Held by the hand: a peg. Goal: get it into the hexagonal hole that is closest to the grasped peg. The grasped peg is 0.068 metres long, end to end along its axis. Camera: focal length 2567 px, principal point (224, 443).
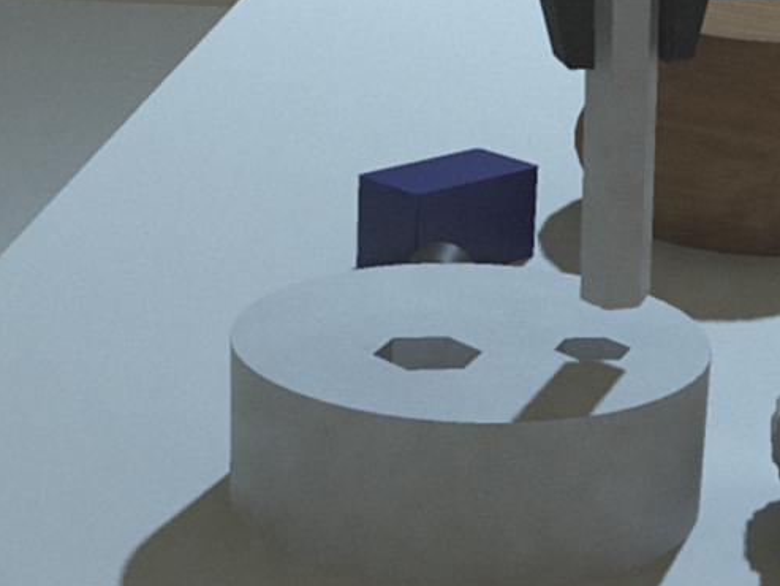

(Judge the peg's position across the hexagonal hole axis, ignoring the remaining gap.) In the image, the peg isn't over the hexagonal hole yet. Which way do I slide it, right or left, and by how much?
Left, 3.8 mm
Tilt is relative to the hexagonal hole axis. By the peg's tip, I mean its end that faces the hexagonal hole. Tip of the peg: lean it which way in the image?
Left
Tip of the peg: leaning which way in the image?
Right
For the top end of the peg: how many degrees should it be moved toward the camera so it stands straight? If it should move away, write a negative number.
-4°
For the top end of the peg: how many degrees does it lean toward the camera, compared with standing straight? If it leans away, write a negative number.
+4°
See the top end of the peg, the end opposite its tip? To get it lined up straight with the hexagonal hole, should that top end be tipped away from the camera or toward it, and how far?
Away from the camera, 4 degrees.
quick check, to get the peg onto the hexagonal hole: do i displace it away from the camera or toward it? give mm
toward the camera, 1.7 mm
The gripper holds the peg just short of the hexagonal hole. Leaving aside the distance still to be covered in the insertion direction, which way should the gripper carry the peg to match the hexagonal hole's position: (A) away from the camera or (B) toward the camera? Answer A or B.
B
